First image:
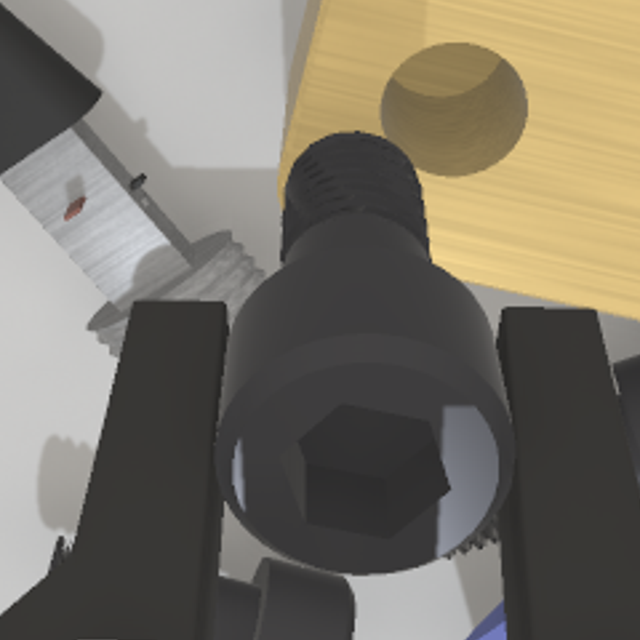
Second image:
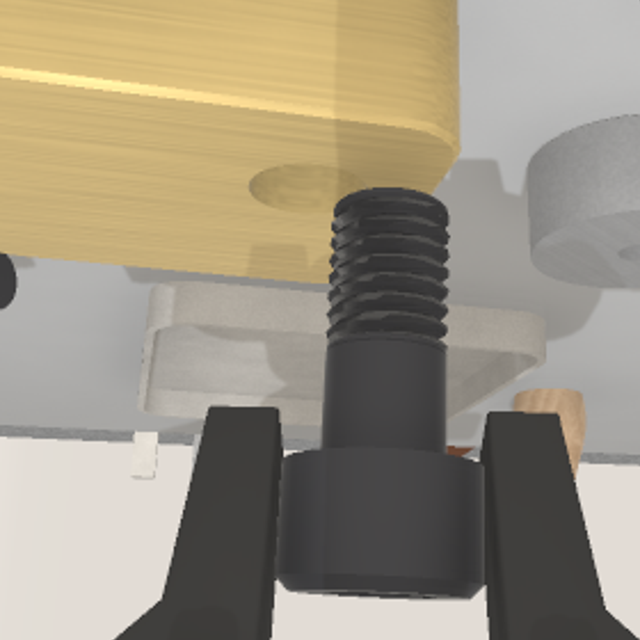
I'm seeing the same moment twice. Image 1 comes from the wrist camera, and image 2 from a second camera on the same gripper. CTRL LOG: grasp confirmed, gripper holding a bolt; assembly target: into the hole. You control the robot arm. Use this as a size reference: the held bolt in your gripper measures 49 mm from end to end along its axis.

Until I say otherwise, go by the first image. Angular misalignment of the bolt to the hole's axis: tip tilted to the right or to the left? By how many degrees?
left, 1 deg
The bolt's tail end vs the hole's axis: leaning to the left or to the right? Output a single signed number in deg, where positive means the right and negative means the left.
1
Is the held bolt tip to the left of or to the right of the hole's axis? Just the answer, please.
left
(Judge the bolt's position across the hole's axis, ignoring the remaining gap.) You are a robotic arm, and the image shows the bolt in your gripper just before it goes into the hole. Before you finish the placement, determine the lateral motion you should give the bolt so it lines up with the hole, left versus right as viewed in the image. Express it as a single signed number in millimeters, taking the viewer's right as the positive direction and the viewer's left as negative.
+12 mm
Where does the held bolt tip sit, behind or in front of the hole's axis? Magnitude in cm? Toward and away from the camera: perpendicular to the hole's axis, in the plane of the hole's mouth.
behind, 0.6 cm
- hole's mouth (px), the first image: (453, 111)
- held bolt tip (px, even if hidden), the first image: (352, 190)
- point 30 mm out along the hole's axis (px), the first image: (475, 238)
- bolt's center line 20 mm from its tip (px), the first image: (356, 281)
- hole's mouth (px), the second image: (308, 190)
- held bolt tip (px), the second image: (390, 209)
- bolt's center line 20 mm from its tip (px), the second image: (386, 353)
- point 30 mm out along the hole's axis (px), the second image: (300, 394)
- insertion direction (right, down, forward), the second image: [0.02, -0.94, 0.34]
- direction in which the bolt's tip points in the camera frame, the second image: [0.05, -0.94, 0.34]
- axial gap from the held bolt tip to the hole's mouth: 0.6 cm
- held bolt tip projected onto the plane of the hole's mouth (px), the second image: (391, 168)
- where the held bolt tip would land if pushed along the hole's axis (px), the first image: (352, 166)
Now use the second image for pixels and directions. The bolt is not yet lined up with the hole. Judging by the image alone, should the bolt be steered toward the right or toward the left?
Toward the left
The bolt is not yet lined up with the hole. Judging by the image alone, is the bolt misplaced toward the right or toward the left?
Toward the right
